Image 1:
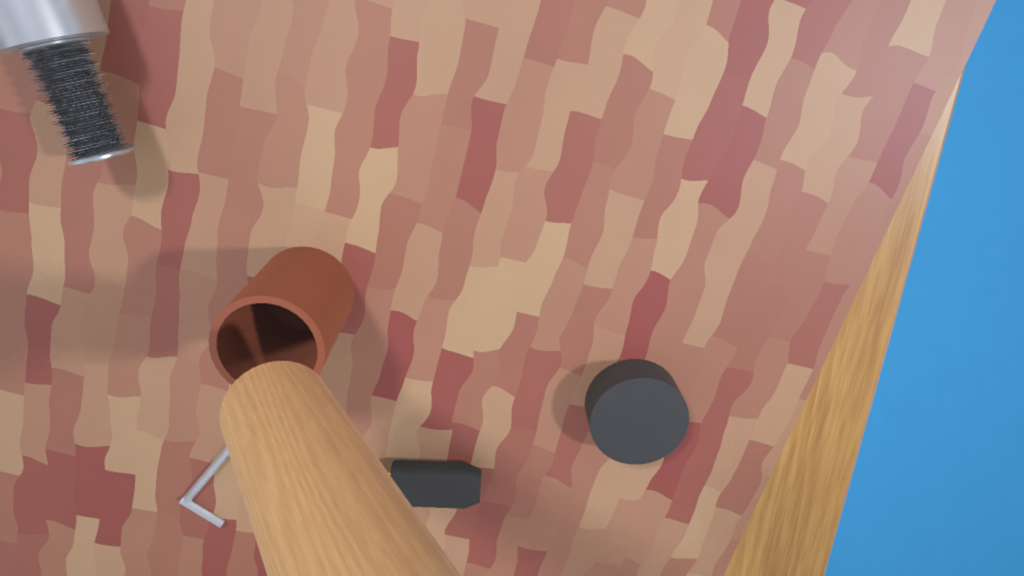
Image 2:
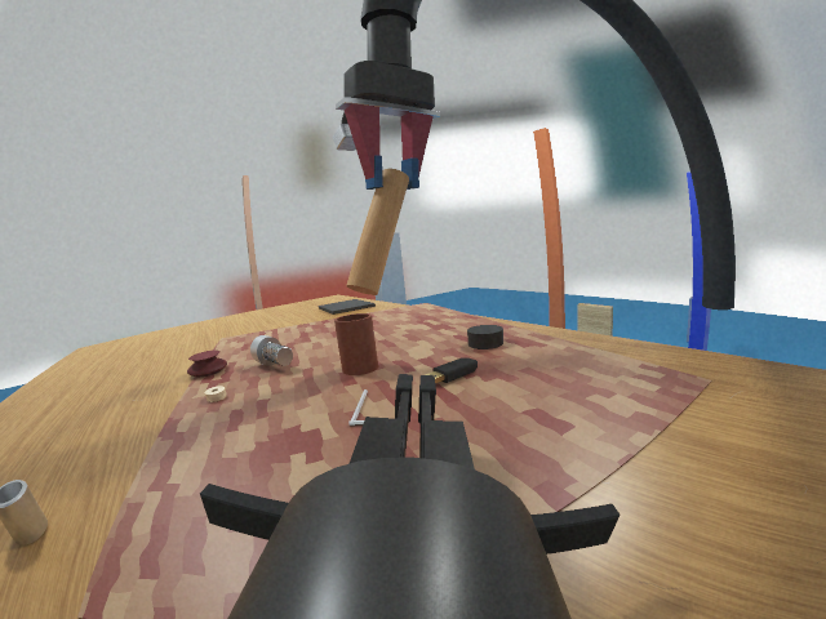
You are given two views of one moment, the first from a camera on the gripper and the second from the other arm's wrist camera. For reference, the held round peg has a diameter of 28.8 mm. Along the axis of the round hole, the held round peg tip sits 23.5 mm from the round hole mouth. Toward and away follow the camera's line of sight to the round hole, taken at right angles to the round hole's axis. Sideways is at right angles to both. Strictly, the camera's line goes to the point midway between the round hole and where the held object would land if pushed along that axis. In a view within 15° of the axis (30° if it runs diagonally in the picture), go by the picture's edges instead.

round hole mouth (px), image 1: (267, 349)
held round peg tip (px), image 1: (276, 411)
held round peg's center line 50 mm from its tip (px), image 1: (324, 505)
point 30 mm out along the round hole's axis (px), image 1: (232, 399)
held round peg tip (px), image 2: (362, 290)
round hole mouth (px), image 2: (353, 317)
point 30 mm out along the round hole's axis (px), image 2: (348, 284)
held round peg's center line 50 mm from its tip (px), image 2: (376, 238)
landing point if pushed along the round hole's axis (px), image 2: (365, 316)
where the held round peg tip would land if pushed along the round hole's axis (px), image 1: (298, 371)

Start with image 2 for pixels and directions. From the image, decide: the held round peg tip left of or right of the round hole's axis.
right

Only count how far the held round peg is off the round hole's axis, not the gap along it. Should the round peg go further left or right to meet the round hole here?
left

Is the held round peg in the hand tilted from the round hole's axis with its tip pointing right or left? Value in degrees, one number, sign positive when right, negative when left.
-22

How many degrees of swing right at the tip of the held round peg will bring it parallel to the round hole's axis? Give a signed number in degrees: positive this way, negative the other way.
22

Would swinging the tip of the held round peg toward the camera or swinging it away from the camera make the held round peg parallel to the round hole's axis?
away

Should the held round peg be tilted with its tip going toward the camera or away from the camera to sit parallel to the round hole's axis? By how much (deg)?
away, 17°

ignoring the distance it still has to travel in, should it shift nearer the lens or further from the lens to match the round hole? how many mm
further from the lens, 2.6 mm

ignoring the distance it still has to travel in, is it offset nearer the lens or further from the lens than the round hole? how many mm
nearer the lens, 2.6 mm
